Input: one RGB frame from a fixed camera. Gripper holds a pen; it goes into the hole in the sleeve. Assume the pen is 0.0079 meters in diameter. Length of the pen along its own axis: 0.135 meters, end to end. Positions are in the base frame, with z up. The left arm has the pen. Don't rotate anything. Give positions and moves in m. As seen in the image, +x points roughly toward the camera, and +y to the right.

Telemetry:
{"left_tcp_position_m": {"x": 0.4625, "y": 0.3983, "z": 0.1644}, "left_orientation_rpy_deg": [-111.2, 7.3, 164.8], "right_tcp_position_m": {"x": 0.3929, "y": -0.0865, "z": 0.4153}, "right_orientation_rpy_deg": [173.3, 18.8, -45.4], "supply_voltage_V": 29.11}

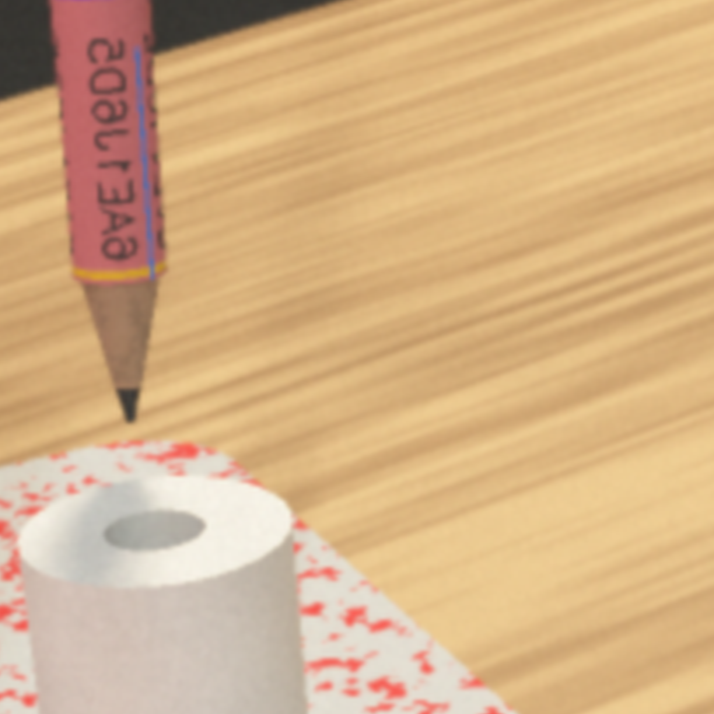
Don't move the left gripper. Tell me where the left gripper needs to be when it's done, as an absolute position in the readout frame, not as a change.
{"x": 0.4625, "y": 0.3983, "z": 0.1644}
